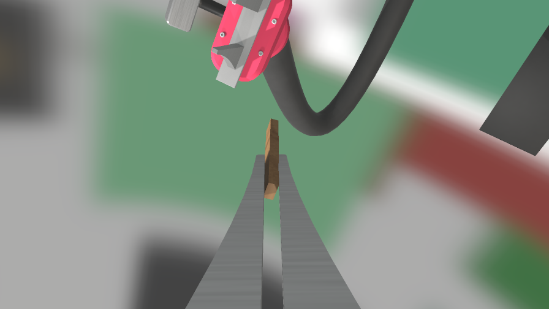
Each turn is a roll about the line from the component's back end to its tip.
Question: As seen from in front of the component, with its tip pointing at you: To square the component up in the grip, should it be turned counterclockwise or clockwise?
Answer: Clockwise
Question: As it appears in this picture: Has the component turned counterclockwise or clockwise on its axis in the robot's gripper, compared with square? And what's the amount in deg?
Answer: Clockwise, 17°
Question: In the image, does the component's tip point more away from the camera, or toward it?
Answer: Away
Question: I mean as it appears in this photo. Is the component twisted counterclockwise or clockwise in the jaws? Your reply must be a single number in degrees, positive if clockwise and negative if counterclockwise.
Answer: 17
